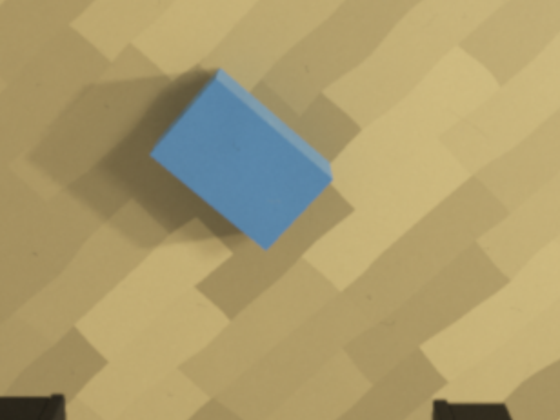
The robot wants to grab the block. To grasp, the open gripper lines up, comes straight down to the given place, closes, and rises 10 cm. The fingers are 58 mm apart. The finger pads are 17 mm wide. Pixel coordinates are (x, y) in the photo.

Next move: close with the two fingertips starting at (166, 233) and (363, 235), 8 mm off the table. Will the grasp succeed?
No
